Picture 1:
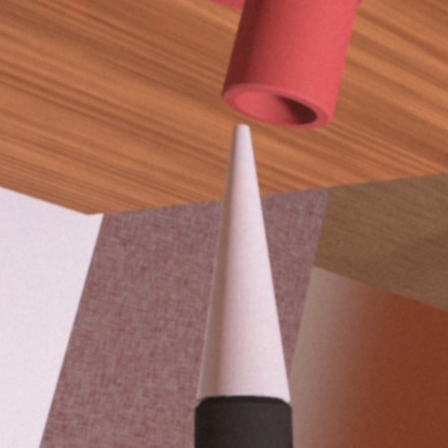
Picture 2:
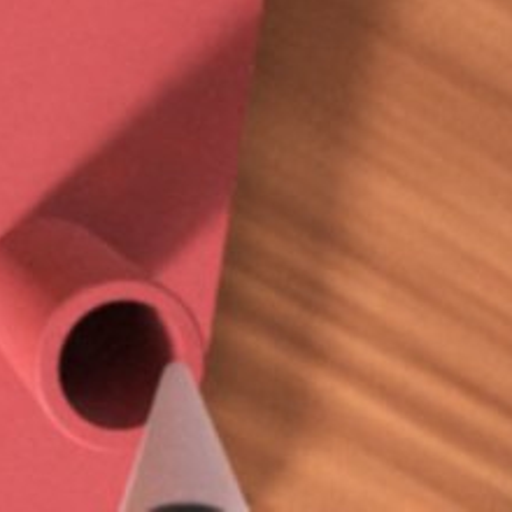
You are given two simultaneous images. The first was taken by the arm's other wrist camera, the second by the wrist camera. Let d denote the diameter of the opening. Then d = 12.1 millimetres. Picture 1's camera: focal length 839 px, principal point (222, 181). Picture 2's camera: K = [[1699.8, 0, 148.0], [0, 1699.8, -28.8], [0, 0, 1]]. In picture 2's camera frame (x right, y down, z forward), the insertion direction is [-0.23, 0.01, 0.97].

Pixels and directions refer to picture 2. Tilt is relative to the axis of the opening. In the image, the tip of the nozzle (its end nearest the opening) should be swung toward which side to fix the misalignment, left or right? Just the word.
left
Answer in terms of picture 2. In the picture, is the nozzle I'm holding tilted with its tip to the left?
No
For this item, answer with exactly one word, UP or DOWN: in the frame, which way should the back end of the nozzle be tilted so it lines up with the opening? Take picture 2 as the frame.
UP
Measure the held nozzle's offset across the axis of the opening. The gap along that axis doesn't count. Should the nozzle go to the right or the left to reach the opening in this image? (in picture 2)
The left
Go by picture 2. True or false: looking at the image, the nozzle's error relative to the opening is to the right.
True
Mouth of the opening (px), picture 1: (275, 109)
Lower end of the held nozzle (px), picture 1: (240, 128)
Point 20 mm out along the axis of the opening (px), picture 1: (243, 244)
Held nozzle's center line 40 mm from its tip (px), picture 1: (243, 421)
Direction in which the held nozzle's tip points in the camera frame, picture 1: [0.00, -0.93, 0.37]
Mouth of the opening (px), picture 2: (122, 365)
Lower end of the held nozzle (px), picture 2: (177, 374)
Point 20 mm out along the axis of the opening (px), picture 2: (176, 419)
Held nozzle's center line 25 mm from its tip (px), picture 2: (182, 499)
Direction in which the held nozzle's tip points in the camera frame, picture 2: [0.00, -0.14, 0.99]
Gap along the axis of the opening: 4.0 mm
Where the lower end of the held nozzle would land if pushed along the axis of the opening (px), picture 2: (166, 364)
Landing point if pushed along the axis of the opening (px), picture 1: (247, 102)
